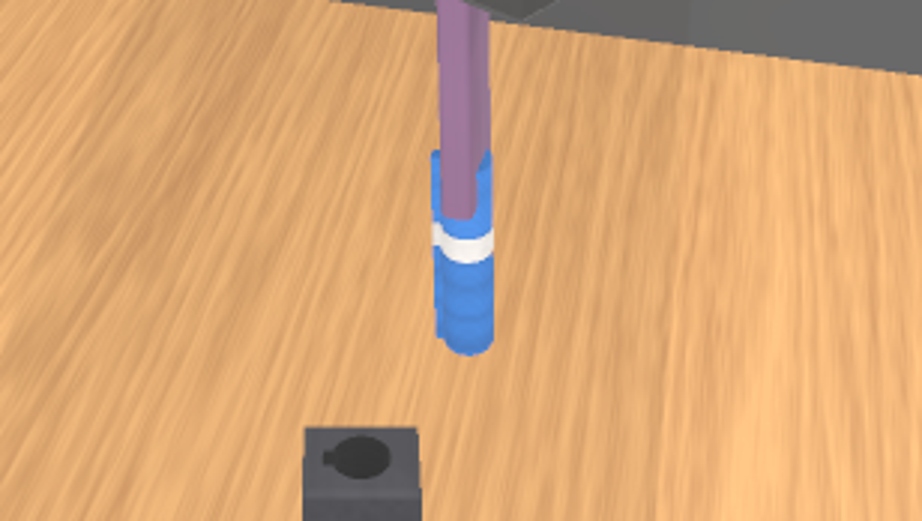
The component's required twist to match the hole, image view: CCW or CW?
CCW
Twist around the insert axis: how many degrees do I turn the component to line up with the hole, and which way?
18°, counterclockwise
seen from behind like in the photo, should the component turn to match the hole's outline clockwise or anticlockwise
anticlockwise
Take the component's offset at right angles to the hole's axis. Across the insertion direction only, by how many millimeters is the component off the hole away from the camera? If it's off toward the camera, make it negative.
+11 mm
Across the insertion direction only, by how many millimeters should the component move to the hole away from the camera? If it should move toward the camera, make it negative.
-11 mm
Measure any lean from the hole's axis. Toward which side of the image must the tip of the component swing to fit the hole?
Left
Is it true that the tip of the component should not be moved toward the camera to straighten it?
No
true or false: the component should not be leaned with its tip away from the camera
true
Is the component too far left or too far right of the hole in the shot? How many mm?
Right, 8 mm
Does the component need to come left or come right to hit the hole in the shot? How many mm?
Left, 8 mm
